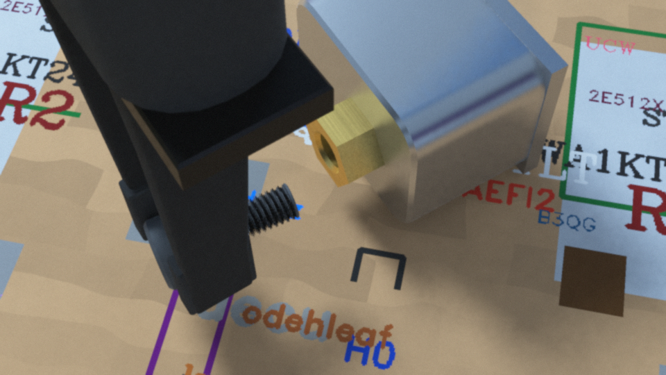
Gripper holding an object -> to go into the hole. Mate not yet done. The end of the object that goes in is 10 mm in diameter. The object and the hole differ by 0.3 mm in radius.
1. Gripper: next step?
Tilt the object's back end 4.7 degrees down in the image and 5.5 degrees towards the camera, pivoting on its tip. Shift the object 7 mm up in the image and 10 mm away from the camera. Then slide it straight in.
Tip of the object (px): (292, 200)
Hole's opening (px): (326, 152)
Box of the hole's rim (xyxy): [316, 134, 336, 169]
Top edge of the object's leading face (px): (285, 182)
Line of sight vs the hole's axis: 74.9 degrees
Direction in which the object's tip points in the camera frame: [0.91, -0.38, 0.16]
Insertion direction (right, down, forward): [0.86, -0.45, 0.25]
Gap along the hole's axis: 17 mm
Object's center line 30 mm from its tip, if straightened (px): (187, 254)
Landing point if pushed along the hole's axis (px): (347, 171)
